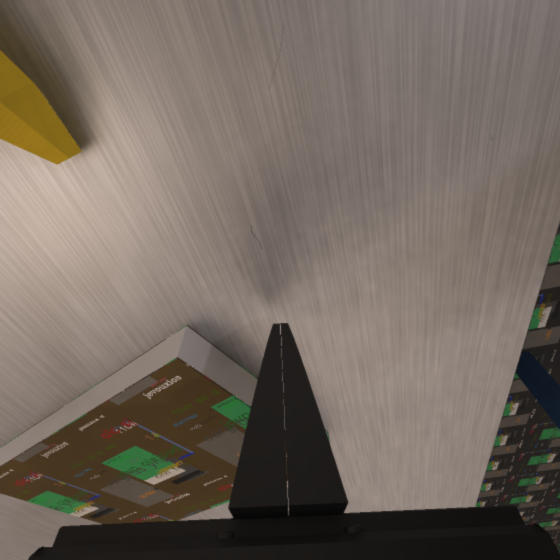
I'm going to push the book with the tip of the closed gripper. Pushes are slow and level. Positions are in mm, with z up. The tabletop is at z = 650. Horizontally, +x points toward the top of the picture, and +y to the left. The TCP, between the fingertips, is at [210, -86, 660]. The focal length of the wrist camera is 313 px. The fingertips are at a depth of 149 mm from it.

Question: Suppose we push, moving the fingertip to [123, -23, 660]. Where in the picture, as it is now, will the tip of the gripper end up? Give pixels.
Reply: [180, 429]

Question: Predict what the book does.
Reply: It slides along with almost no turn.
